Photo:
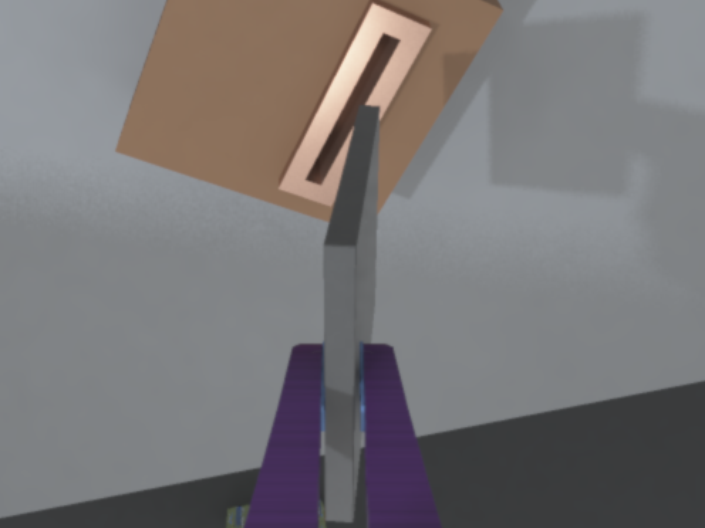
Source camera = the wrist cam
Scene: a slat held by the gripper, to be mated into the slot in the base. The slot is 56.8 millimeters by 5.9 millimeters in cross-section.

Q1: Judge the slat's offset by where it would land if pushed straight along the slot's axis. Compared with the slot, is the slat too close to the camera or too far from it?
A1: Too far
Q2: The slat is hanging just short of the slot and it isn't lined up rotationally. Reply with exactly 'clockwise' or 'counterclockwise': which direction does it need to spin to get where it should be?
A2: clockwise
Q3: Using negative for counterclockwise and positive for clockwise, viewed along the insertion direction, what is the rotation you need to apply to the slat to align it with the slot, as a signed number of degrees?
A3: +25.2°
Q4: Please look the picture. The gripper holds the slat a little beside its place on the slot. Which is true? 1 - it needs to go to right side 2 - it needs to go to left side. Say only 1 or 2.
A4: 2
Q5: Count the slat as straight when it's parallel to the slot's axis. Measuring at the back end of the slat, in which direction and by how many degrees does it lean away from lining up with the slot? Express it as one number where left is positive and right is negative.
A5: +6.8°
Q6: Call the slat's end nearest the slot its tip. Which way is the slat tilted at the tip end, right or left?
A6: Right
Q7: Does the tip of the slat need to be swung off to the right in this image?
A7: No.
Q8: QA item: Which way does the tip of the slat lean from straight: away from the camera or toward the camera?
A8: The tip leans 14.7° away from the camera.
